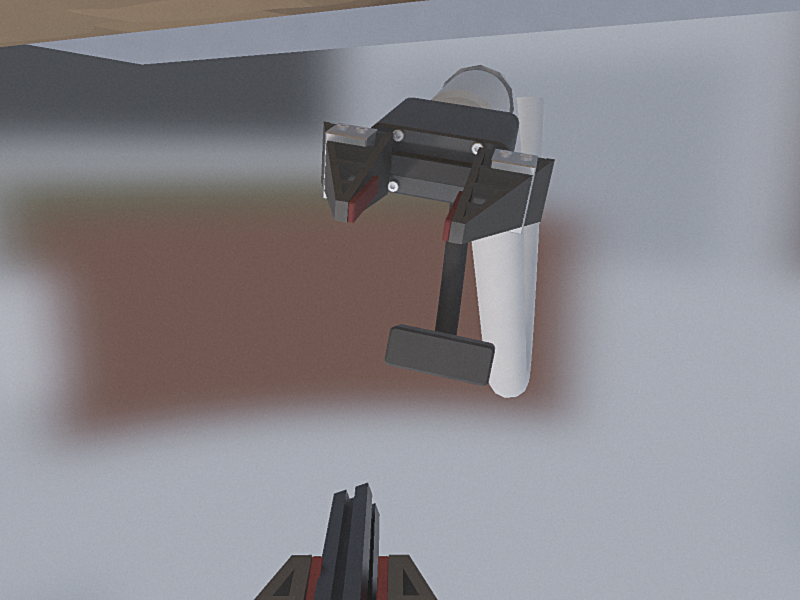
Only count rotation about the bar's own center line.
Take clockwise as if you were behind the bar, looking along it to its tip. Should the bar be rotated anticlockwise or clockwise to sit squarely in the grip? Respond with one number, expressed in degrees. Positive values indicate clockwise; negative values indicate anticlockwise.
18
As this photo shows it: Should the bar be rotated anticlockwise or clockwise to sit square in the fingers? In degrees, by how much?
18° clockwise
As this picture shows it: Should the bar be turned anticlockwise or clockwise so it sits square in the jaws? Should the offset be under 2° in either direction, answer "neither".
clockwise
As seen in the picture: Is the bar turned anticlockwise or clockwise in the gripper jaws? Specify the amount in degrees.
18° anticlockwise
